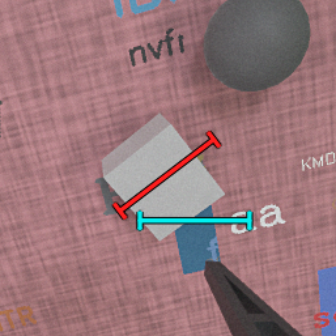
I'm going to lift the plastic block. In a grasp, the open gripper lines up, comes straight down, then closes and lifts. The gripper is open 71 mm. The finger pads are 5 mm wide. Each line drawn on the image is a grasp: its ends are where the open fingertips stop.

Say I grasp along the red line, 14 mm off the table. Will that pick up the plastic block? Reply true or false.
true
